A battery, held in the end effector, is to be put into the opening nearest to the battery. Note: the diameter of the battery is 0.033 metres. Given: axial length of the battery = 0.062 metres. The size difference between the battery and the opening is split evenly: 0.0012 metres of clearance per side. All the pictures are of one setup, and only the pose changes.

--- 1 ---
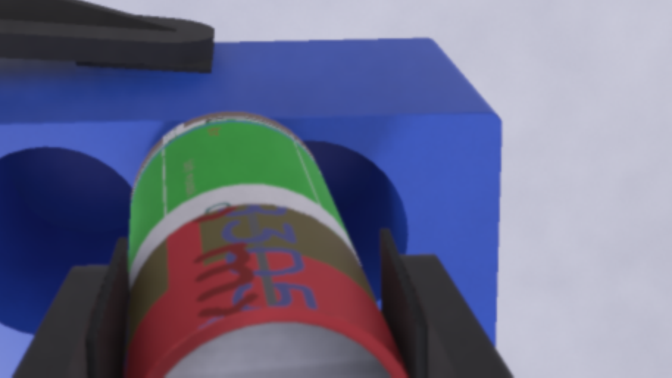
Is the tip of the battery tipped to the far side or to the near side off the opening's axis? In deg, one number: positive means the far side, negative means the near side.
-2

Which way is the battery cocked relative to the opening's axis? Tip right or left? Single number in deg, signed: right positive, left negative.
-5

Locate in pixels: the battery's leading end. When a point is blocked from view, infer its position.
(228, 202)

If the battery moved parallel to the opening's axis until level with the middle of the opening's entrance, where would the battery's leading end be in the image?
(228, 198)

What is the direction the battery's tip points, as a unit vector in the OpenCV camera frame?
[-0.12, -0.20, 0.97]

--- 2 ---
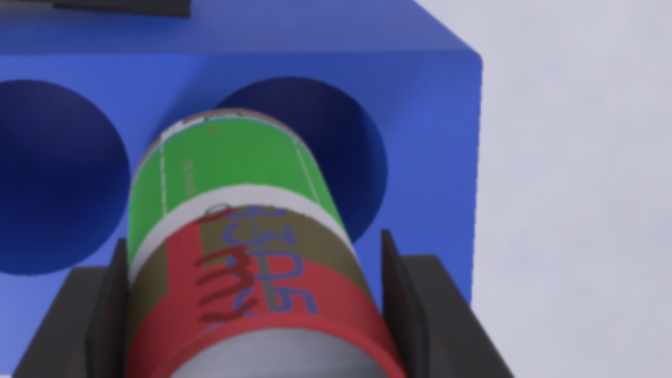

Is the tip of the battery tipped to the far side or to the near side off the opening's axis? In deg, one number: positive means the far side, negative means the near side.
-4

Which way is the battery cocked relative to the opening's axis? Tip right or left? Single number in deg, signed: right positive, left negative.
-3

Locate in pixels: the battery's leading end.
(226, 198)

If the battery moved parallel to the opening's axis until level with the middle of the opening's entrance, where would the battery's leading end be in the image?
(226, 193)

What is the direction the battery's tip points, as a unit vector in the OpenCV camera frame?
[-0.12, -0.22, 0.97]
